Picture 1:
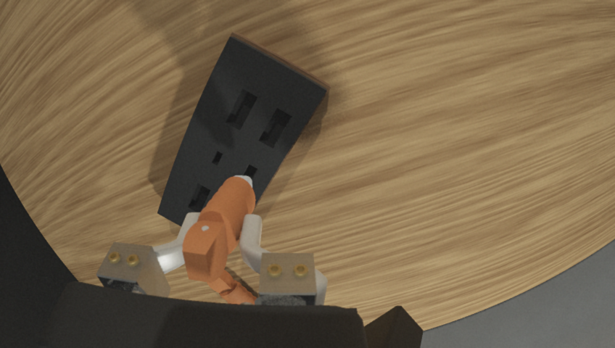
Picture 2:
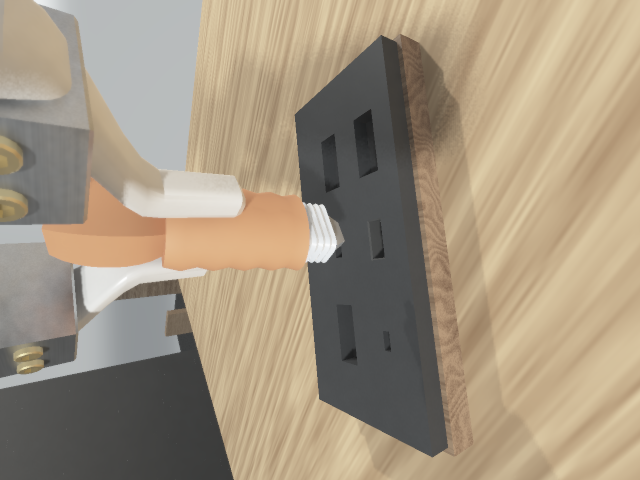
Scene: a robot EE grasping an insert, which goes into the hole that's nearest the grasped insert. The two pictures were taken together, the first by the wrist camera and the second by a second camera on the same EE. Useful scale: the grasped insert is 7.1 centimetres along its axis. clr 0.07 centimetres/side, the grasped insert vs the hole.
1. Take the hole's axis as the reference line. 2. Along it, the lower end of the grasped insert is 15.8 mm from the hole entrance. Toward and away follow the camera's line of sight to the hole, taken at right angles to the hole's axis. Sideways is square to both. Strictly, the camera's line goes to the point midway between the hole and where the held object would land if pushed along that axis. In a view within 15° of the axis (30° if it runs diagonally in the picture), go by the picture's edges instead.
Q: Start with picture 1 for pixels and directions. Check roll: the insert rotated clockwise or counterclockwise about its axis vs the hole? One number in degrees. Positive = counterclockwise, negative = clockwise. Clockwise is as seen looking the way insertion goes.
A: 29

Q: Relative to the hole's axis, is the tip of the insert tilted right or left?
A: right

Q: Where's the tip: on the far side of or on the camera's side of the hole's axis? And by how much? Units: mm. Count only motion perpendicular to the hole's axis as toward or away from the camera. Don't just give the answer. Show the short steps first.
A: Picture 1: tip at (245, 186), hole at (248, 175)
Picture 2: tip at (339, 234), hole at (375, 239)
Let g be the gap along the axis, d the offset away from picture 1's camera, and s the offset to the right in picture 1
s ≈ 0.8 mm
In picture 1 it looks 6.3 mm out along the axis: 0.5 g + 0.87 d = 6.3
In picture 2 it looks 11.2 mm out along the axis: 0.72 g - 0.13 d - 0.68 s = 11.2
Solving: g = 16.0 mm, d = -1.9 mm
=> 1.9 mm to the camera's side

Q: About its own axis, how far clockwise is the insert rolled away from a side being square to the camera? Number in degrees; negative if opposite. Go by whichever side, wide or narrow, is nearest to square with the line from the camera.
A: -31

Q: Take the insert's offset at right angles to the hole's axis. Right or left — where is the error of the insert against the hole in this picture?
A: Right

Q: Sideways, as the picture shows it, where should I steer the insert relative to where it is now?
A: Further left

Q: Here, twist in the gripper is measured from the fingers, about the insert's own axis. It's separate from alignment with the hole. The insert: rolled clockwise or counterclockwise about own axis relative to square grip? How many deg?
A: 0°

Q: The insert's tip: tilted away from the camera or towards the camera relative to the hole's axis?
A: away

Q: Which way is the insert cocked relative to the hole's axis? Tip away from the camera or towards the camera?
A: away

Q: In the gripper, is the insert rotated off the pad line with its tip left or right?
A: right
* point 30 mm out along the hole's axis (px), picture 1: (236, 201)
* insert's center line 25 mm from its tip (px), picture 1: (232, 206)
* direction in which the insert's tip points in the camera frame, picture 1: [0.05, -0.36, 0.93]
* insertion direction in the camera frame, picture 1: [0.02, -0.45, 0.89]
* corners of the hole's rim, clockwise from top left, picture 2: (368, 222), (379, 219), (383, 257), (372, 258)
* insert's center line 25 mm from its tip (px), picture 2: (263, 229)
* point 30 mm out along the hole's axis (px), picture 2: (300, 241)
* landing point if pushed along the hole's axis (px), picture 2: (376, 233)
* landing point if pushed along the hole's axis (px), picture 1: (250, 173)
